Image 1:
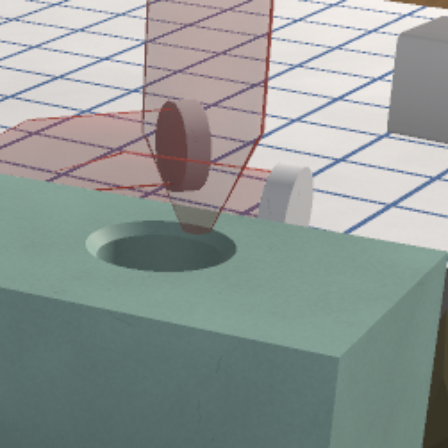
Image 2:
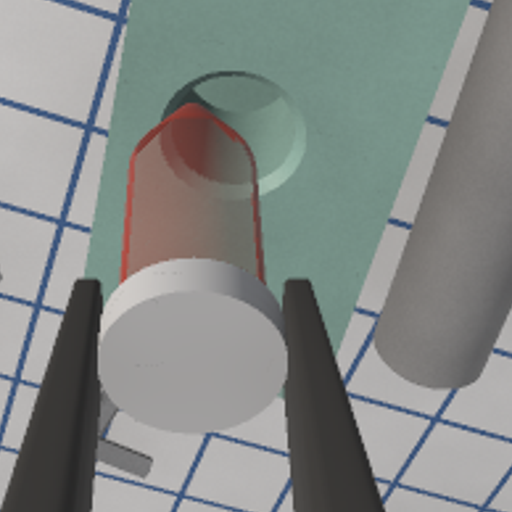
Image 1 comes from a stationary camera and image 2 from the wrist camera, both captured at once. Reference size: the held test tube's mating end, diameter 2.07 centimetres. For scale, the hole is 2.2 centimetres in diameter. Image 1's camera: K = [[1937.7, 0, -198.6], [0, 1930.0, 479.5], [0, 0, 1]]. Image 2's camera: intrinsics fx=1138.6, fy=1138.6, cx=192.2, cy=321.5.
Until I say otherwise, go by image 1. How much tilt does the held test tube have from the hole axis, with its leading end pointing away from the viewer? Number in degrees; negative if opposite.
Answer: 4

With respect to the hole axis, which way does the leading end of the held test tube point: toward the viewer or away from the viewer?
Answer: Away

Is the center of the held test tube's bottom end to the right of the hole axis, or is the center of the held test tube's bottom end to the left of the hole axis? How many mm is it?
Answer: Right, 6 mm

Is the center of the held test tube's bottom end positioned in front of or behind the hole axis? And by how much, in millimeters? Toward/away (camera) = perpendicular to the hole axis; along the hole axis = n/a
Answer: Behind, 6 mm

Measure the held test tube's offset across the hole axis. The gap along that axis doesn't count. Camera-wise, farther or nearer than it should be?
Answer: Farther

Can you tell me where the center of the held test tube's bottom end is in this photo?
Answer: (196, 228)

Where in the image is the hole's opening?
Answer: (160, 245)

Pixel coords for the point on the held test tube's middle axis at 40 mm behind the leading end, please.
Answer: (209, 6)

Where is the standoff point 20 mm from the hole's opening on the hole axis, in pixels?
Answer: (167, 134)

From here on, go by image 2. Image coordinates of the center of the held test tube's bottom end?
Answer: (192, 116)

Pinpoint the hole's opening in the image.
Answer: (232, 137)

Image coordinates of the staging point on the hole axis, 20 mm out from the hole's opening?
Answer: (226, 200)

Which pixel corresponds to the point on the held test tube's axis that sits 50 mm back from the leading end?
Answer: (192, 294)

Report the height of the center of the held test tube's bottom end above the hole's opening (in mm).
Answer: 1 mm

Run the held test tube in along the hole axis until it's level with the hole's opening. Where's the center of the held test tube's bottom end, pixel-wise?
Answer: (193, 112)

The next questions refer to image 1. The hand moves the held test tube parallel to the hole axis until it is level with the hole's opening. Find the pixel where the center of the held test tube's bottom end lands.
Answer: (196, 235)
